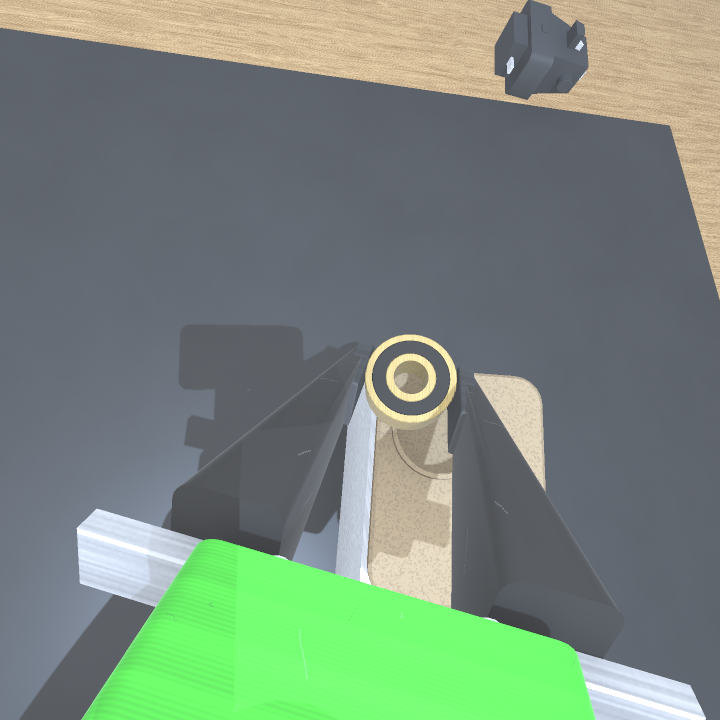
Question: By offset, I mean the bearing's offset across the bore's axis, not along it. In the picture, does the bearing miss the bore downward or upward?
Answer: It misses upward in the picture.

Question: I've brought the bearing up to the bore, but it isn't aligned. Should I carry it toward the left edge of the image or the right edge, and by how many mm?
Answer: The right edge, 13.1 mm
